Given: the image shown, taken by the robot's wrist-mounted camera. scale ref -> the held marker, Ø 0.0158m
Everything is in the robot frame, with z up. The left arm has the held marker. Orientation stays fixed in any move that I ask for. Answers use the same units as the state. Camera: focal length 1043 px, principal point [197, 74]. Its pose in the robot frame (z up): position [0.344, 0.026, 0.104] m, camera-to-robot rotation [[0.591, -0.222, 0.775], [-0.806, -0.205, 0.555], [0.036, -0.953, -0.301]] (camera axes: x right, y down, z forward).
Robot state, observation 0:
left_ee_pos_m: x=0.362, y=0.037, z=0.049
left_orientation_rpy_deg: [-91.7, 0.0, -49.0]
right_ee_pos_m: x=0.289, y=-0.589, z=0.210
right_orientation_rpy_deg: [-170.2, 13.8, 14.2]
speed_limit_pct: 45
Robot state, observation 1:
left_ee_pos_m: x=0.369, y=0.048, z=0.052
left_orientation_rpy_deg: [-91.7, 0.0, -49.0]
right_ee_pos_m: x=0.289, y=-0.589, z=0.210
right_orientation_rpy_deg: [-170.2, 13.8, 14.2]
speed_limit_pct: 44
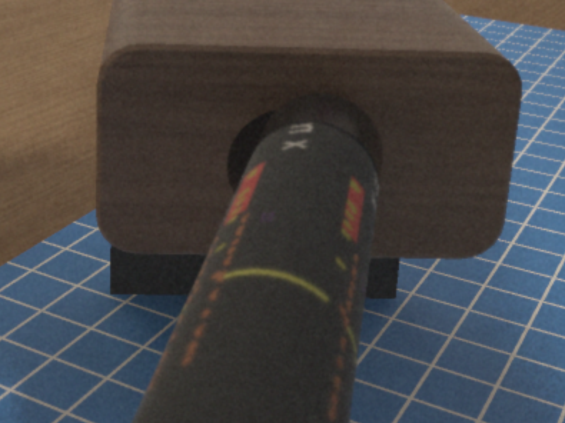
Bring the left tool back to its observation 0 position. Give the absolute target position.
x=0.362, y=0.037, z=0.049

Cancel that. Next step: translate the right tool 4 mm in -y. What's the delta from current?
x=0.000, y=-0.004, z=0.000
